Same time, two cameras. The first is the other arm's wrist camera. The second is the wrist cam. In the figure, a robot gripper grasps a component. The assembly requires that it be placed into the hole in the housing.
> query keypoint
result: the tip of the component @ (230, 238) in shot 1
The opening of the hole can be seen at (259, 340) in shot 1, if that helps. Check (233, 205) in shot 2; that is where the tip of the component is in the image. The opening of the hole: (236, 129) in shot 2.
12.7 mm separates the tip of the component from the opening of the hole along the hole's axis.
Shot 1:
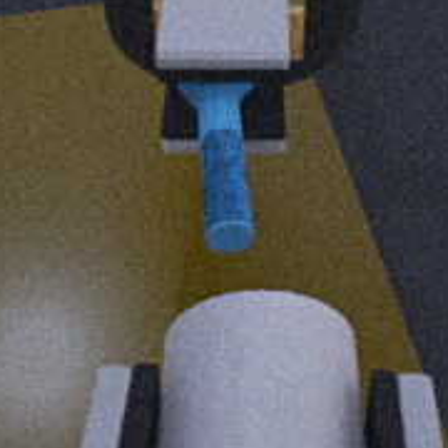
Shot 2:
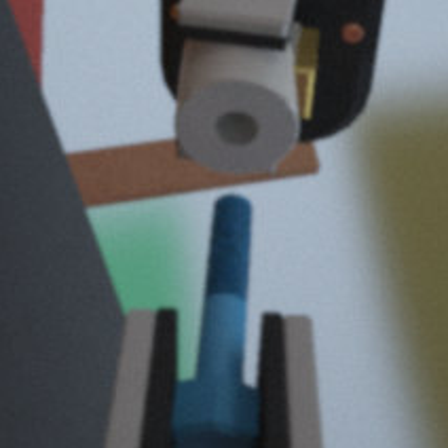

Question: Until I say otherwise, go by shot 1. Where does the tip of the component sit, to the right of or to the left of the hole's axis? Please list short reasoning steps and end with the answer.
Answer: Tip at (230, 238), hole at (259, 340)
Gap along the axis ≈ 12.7 mm
Pushed straight in, it lands at (227, 341)
Its miss has a component of 31.9 px to the left
Scale that way ≈ 9.26 px/mm
Offset = 31.9 / 9.26 = 3.4 mm
=> left
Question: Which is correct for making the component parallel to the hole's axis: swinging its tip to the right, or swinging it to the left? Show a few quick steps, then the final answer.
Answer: Tip at (230, 238)
20 mm back along its center line: (219, 119)
If it were straight, that would be at (233, 113)
The difference has a component of 13.8 px to the left
At about 7.12 px/mm, that's 13.8 / 7.12 = 1.9 mm
Its back end leans asin(1.9 / 20) = 5° that way, so its tip points to the right
=> left
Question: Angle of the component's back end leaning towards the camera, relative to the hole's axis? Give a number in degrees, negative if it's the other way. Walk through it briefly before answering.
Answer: Tip at (230, 238)
20 mm back along its center line: (219, 119)
If it were straight, that would be at (233, 113)
The difference has a component of 4.7 px further from the camera
At about 4.87 px/mm, that's 4.7 / 4.87 = 1.0 mm
Its back end leans asin(1.0 / 20) = 3° that way, so its tip points nearer to the camera
=> -3
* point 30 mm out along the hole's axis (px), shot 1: (257, 127)
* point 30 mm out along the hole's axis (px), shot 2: (233, 294)
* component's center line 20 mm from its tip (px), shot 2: (222, 341)
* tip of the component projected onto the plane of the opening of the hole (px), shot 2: (234, 145)
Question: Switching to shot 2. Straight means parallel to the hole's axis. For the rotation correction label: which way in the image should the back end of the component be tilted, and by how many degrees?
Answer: Right, 3°
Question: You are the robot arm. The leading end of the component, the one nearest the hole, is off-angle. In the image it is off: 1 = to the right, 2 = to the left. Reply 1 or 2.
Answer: 1
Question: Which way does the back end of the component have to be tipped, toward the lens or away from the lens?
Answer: Toward the lens
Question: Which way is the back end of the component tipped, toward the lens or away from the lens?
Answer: Away from the lens
